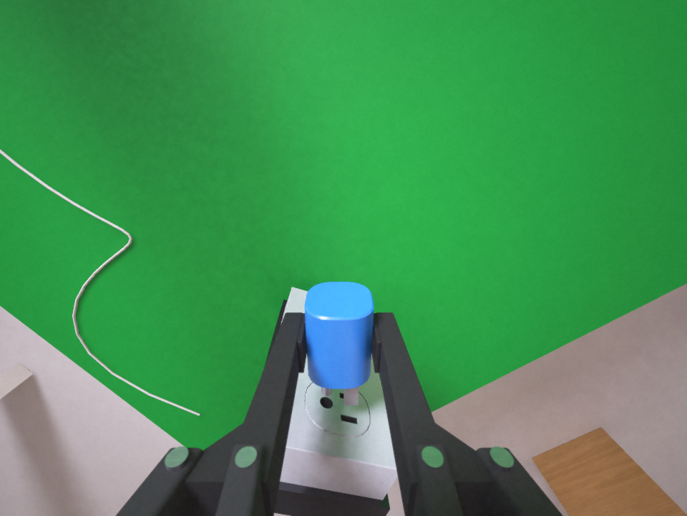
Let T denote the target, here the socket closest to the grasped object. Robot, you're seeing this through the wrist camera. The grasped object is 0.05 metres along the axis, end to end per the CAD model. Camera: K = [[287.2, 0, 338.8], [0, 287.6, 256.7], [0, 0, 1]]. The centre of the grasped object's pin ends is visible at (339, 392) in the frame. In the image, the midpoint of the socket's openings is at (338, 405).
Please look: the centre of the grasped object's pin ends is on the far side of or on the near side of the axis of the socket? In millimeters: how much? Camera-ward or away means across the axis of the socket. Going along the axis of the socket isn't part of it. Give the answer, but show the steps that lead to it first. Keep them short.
Tip at (339, 392), socket at (338, 405)
Gap along the axis ≈ 8.9 mm
Pushed straight in, it lands at (332, 406)
Its miss has a component of 3.6 px to the near side
Scale that way ≈ 1.62 px/mm
Offset = 3.6 / 1.62 = 2.2 mm
Answer: 2.2 mm to the near side

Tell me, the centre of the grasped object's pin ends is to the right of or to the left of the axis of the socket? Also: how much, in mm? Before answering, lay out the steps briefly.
Tip at (339, 392), socket at (338, 405)
Gap along the axis ≈ 8.9 mm
Pushed straight in, it lands at (332, 406)
Its miss has a component of 4.1 px left
Scale that way ≈ 2.15 px/mm
Offset = 4.1 / 2.15 = 1.9 mm
Answer: 1.9 mm left

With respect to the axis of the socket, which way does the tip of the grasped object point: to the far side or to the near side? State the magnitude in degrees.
8° to the far side

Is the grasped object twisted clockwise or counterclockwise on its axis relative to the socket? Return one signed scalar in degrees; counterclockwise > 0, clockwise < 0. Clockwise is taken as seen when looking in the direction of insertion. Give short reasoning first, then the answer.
Across its tip, its midline runs from (321, 392) to (356, 392)
Matched to the socket, that would run from (321, 393) to (356, 392)
So it's rolled about 2° clockwise
Answer: -2

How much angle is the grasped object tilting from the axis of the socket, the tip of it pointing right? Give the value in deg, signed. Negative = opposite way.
18

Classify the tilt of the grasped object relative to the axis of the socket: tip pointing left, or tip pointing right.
right

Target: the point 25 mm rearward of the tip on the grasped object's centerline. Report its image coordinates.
(339, 349)

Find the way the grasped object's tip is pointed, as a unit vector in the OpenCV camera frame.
[0.00, 0.93, 0.37]

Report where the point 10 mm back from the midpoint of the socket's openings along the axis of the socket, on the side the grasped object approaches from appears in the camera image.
(345, 389)

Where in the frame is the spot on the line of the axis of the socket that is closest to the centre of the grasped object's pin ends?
(344, 391)

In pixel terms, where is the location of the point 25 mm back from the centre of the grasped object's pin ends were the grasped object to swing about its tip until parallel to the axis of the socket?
(358, 350)

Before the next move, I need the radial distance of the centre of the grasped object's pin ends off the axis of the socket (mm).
2.9
